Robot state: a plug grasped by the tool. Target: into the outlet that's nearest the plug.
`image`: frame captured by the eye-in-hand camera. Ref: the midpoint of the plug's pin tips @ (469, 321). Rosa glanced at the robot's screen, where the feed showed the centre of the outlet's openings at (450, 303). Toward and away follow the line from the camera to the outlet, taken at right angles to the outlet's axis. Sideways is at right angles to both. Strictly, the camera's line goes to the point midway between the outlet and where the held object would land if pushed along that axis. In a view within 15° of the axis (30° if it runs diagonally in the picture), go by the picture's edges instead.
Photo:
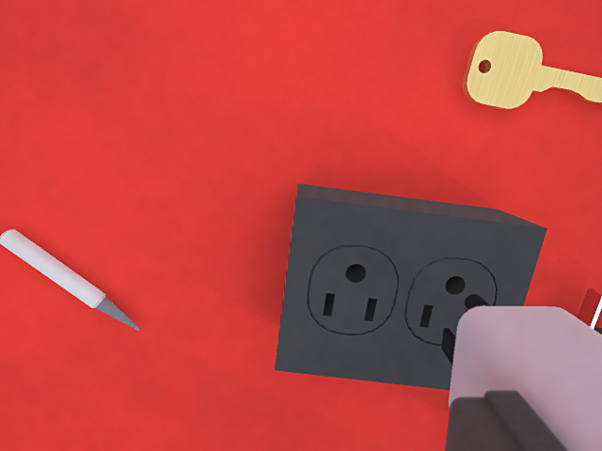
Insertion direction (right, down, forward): [0.00, -0.25, 0.97]
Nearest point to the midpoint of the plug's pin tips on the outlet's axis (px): (465, 320)
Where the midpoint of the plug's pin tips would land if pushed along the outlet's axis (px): (454, 303)
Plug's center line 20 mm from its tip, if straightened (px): (511, 367)
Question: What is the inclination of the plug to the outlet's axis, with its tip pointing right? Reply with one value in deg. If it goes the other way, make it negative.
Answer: 1
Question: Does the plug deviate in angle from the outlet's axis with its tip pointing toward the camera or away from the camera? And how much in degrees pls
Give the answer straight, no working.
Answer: 1° away
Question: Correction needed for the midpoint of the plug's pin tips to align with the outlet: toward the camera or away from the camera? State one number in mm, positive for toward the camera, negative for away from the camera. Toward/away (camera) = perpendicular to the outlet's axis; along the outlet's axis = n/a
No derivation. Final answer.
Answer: 0.9
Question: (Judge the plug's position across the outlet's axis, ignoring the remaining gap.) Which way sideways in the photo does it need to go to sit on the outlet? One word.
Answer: left
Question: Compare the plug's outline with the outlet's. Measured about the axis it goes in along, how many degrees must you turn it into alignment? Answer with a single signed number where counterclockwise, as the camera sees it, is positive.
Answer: -7 degrees
